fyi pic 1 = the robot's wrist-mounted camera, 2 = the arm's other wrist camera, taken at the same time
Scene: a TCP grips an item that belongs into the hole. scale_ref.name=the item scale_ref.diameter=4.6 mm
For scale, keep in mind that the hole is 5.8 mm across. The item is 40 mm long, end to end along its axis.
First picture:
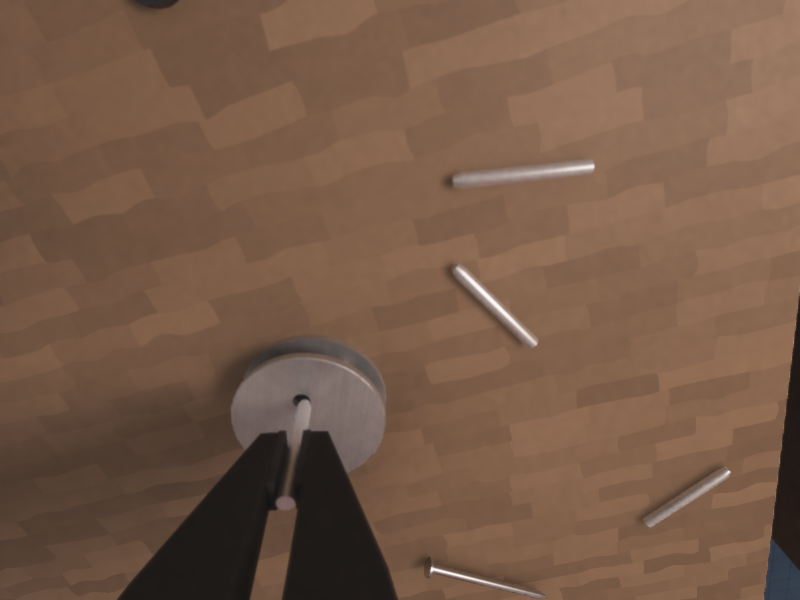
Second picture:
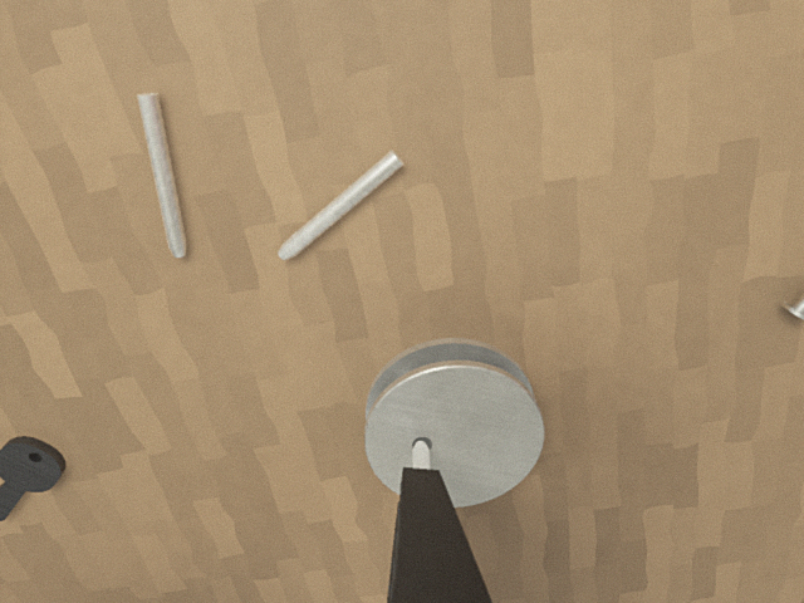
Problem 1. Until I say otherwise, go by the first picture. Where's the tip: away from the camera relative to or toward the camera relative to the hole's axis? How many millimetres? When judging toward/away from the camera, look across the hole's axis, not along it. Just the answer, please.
toward, 1.2 mm

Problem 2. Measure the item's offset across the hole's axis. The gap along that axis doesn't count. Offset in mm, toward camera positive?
1.2 mm

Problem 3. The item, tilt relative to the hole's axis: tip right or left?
left

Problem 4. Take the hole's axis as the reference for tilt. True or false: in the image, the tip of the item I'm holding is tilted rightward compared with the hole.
False

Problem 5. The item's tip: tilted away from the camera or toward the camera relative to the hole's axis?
away

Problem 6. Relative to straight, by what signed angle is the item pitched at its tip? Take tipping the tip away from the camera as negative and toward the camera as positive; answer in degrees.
-2°
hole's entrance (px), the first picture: (301, 401)
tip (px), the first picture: (304, 403)
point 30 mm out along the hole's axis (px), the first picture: (281, 471)
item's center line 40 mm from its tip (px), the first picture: (285, 503)
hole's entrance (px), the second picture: (422, 444)
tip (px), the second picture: (420, 445)
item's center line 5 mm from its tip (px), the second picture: (421, 456)
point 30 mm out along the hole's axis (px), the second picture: (429, 528)
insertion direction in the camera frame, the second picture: [-0.02, -0.45, 0.89]
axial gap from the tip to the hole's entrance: 1.8 mm
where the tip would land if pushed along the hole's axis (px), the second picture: (420, 440)
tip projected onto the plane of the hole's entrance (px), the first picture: (305, 399)
